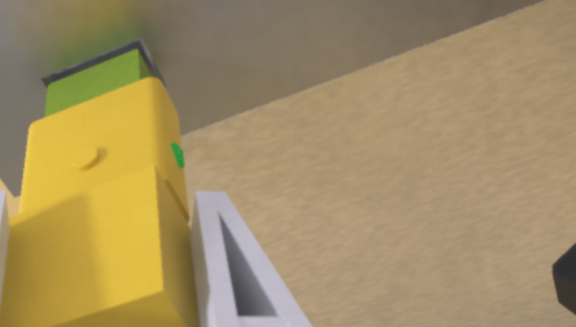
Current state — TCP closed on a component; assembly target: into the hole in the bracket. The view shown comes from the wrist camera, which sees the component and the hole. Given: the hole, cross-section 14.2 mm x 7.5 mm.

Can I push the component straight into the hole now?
Yes. It's lined up and straight, so slide it straight in.

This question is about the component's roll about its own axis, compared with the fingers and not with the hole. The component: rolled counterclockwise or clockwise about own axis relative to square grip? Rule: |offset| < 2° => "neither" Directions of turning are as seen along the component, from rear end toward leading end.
counterclockwise
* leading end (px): x=103, y=85
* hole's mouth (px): x=104, y=82
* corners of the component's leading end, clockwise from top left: x=50, y=83, x=136, y=49, x=156, y=87, x=73, y=119
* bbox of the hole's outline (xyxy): [47, 42, 161, 120]

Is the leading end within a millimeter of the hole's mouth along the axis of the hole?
yes
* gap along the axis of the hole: 0.6 mm
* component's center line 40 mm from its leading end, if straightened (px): x=102, y=300
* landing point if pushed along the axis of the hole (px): x=103, y=83
